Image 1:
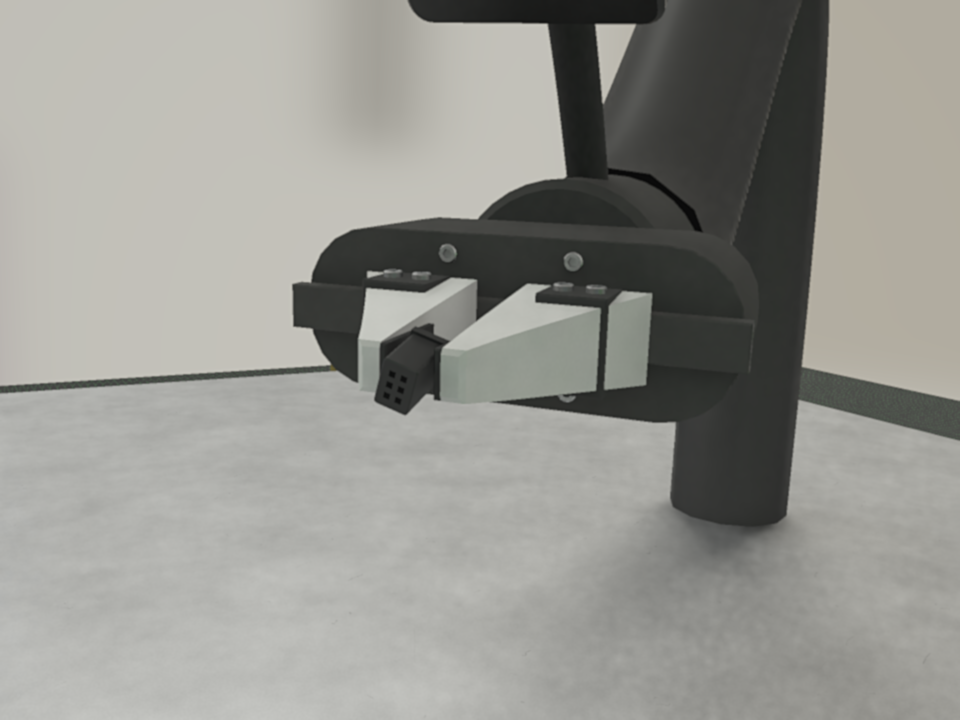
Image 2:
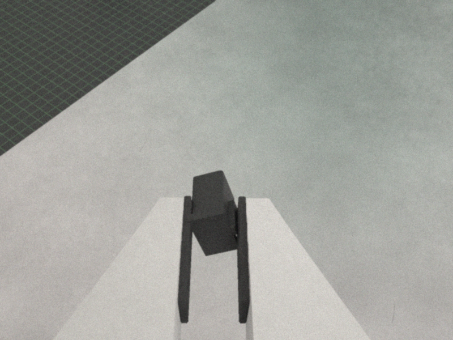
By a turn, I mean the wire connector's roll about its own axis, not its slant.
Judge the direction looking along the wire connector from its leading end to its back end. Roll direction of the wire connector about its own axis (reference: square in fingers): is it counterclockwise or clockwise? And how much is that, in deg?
18° clockwise
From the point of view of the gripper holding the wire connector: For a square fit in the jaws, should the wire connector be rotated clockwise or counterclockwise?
clockwise
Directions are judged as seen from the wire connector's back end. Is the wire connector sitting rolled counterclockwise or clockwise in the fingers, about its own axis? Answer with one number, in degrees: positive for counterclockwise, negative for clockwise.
18
